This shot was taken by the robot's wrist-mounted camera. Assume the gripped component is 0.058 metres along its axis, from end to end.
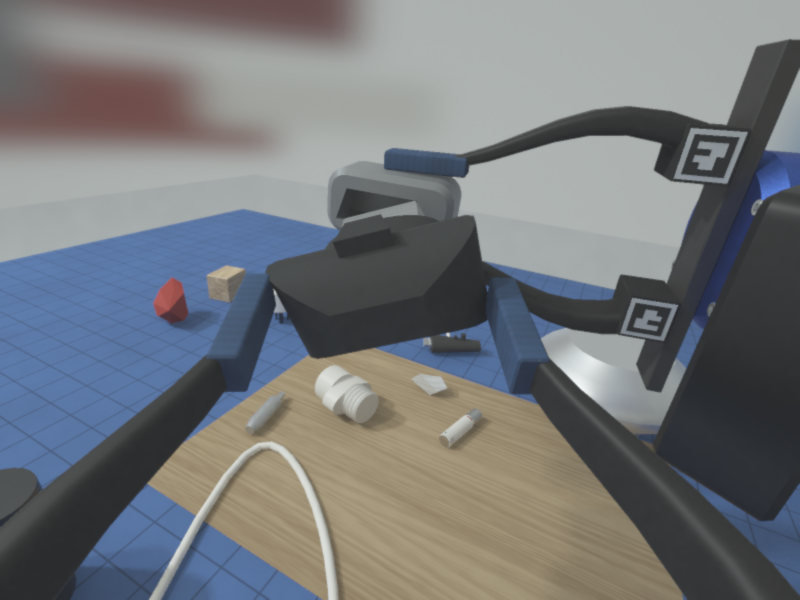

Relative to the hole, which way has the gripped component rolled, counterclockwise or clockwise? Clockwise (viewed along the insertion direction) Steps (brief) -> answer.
Across its tip, its midline runs from (343, 232) to (425, 212)
Matched to the hole, that would run from (340, 219) to (425, 225)
So it's rolled about 20° counterclockwise
Final answer: counterclockwise
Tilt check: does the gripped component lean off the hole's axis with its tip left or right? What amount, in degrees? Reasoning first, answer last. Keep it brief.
Tip at (383, 222)
50 mm back along its center line: (382, 306)
If it were straight, that would be at (326, 272)
The difference has a component of 51.1 px right
At about 3.5 px/mm, that's 51.1 / 3.5 = 14.6 mm
Its tail end leans asin(14.6 / 50) = 17° that way, so its tip points left
Final answer: left, 17 deg
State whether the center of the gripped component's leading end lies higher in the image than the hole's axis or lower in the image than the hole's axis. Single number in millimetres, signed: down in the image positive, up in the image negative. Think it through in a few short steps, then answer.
Tip at (383, 222), hole at (379, 210)
Gap along the axis ≈ 7.9 mm
Pushed straight in, it lands at (389, 217)
Its miss has a component of 5.8 px down in the image
Scale that way ≈ 2.57 px/mm
Offset = 5.8 / 2.57 = 2.3 mm
Final answer: 2.3
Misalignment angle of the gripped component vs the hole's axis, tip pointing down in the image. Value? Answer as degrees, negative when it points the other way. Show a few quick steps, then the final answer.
Tip at (383, 222)
50 mm back along its center line: (382, 306)
If it were straight, that would be at (326, 272)
The difference has a component of 32.1 px down in the image
At about 3.38 px/mm, that's 32.1 / 3.38 = 9.5 mm
Its tail end leans asin(9.5 / 50) = 11° that way, so its tip points up in the image
Final answer: -11
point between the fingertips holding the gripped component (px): (381, 291)
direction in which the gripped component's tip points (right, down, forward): [-0.02, -0.60, 0.80]
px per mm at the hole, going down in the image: 2.6
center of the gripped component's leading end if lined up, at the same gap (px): (372, 215)
